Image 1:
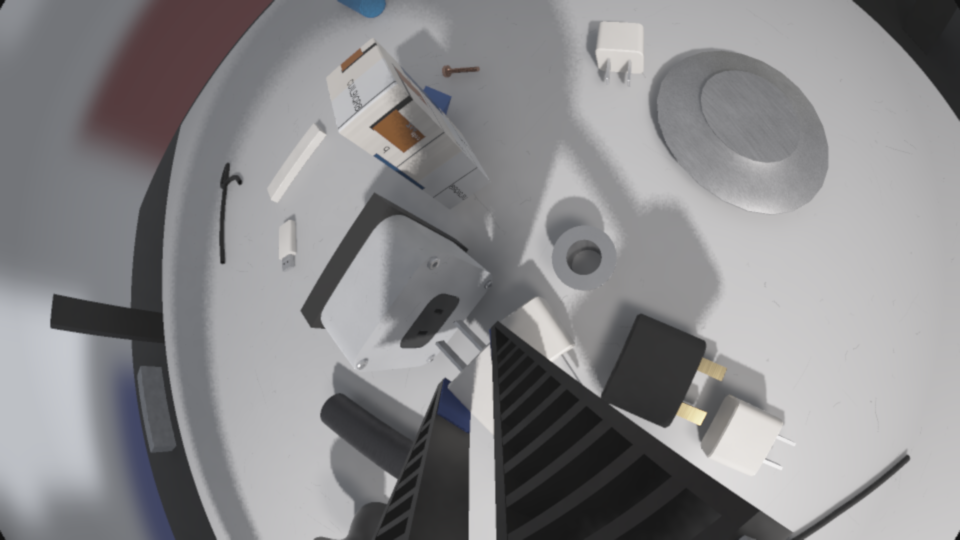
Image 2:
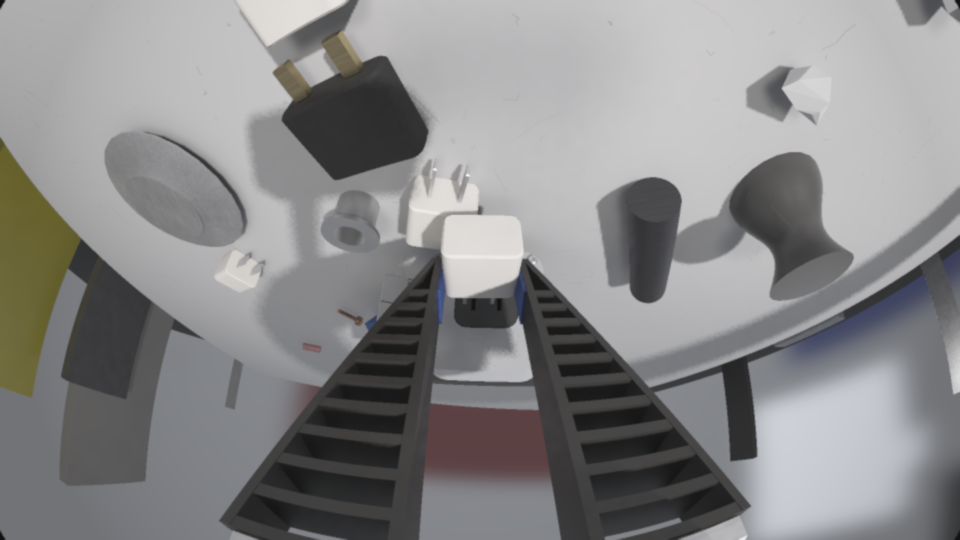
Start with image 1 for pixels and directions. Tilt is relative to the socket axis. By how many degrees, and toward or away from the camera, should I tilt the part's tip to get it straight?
8 degrees, away from the camera.

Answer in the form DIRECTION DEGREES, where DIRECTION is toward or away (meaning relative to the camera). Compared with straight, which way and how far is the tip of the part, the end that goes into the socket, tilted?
toward 8

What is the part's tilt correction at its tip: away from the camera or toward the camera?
The tip needs 8° away from the camera.

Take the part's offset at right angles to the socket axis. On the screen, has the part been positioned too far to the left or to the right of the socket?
It has been positioned too far to the right.

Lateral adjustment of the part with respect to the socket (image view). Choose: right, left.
Left

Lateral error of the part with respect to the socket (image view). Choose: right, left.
Right

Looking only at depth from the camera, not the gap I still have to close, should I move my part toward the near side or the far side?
Toward the far side.
